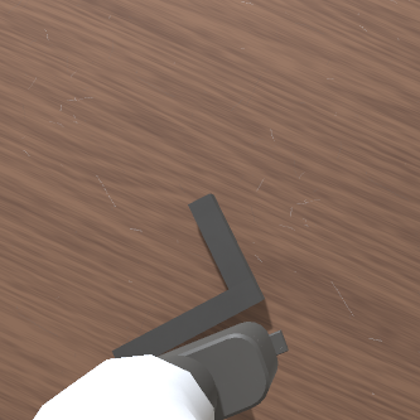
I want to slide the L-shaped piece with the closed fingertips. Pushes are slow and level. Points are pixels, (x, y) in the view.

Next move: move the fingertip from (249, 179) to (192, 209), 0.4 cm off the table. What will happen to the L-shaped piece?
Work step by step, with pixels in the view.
In the view, it goes mostly left.
The center of mass is at (202, 291).
The push's line passes above the center of mass.
Pushing left, above the center of mass, turns it counterclockwise.
Answer: It slides, and turns counterclockwise by about 15° (seen from above).
